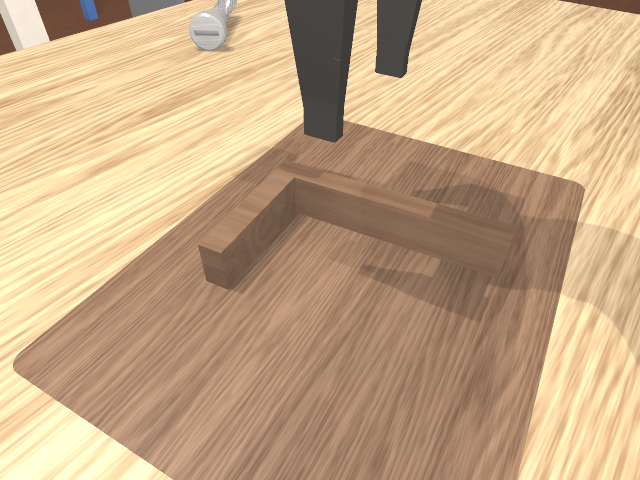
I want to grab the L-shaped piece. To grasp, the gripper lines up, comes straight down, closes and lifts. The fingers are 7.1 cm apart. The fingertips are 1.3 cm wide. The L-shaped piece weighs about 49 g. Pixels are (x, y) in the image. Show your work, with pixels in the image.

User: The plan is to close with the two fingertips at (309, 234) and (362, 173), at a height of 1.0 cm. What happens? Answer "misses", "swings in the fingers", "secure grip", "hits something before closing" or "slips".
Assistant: Way in: clear.
The fingers overlap it by 1.6 cm from their tips.
Width at the pads: 1.3 cm
Once gripped, the pads press on it head-on.
Weight: about 49 g
Center of mass: (339, 218), 1.8 cm horizontally from the middle of where it's gripped
The pads can hold that.
Answer: secure grip
